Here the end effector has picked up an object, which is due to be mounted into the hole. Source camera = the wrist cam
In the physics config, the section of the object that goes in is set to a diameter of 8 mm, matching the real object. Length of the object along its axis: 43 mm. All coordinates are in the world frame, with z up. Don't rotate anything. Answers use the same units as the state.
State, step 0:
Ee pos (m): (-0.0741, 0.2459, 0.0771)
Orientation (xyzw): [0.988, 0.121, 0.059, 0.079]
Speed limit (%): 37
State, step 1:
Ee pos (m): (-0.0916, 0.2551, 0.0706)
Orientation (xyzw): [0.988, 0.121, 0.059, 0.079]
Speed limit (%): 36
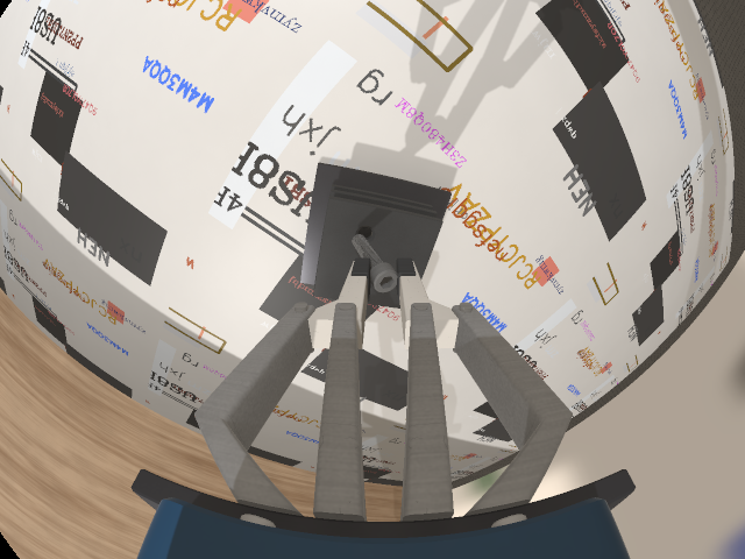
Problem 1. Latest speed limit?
36%
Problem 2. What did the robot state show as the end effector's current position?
(-0.0916, 0.2551, 0.0706)
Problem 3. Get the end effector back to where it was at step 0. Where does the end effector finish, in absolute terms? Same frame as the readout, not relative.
(-0.0741, 0.2459, 0.0771)
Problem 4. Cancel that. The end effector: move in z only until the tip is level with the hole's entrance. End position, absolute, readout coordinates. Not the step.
(-0.0916, 0.2551, 0.0648)
